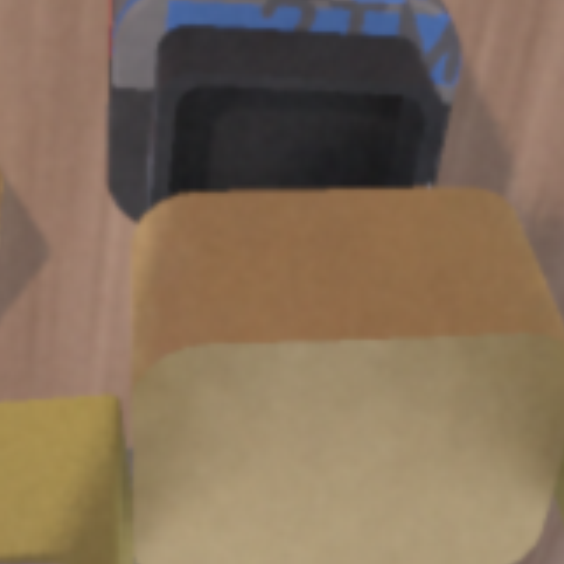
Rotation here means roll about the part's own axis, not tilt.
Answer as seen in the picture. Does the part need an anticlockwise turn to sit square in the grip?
Yes
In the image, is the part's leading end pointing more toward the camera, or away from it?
Away
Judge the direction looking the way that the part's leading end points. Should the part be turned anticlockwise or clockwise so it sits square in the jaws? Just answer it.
Anticlockwise
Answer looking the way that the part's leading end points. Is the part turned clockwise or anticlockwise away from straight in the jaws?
Clockwise
